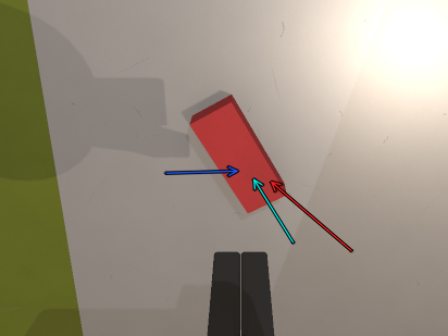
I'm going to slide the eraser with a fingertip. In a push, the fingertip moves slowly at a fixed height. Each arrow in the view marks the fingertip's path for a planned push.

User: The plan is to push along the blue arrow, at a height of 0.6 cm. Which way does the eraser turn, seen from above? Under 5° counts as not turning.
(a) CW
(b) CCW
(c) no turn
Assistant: b
